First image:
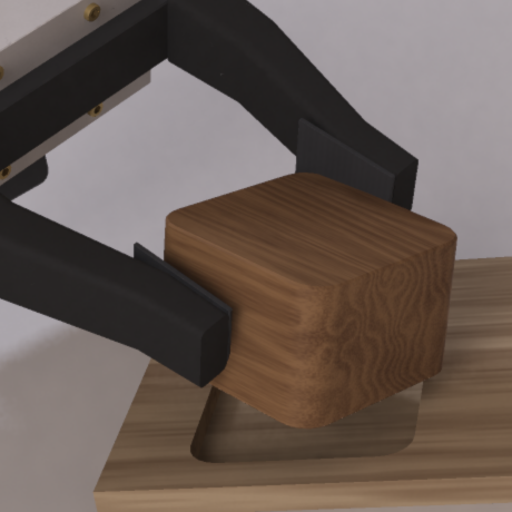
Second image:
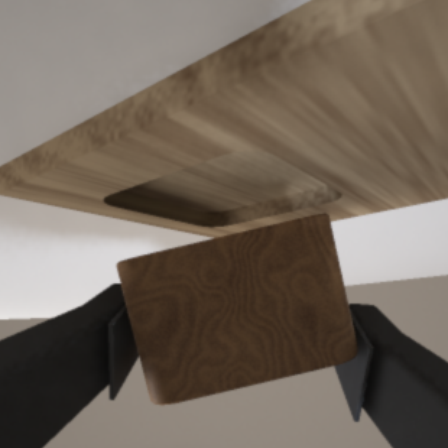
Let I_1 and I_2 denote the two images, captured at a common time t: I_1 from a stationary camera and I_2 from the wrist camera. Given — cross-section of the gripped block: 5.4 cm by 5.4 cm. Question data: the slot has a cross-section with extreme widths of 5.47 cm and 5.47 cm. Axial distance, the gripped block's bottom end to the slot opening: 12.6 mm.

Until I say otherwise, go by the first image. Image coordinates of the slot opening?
(312, 399)

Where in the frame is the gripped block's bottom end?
(300, 359)

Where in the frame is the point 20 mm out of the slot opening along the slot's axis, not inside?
(300, 328)

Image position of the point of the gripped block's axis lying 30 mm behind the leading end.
(310, 247)

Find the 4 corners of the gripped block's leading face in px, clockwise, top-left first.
(148, 350), (297, 294), (452, 367), (304, 435)

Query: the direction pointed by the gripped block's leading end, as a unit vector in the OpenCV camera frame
[-0.07, 0.93, 0.37]

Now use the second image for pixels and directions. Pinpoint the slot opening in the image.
(227, 199)

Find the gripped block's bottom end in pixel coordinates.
(223, 242)

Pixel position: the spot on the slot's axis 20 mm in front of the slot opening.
(231, 267)

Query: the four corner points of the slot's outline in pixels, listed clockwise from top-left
(90, 201), (254, 144), (350, 198), (213, 229)

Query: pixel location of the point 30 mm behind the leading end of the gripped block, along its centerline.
(246, 340)

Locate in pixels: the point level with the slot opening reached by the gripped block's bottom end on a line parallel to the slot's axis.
(220, 200)

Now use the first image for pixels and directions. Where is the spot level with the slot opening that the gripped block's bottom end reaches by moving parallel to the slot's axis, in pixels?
(307, 403)

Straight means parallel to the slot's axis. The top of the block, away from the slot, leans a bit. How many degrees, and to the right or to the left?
12° to the right

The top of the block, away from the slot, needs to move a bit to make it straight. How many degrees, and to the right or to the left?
12° to the left

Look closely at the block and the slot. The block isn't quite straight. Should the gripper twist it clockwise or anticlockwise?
anticlockwise

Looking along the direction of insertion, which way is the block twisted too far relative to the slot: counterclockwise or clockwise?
clockwise

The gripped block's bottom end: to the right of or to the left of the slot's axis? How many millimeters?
Left, 1.2 mm

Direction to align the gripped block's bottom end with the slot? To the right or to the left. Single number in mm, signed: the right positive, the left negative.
1.2

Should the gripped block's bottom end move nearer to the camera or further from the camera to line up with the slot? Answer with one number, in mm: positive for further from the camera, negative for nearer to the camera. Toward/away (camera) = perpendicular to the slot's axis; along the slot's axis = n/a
1.6

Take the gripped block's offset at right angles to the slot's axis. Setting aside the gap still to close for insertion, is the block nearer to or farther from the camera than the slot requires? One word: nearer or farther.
nearer
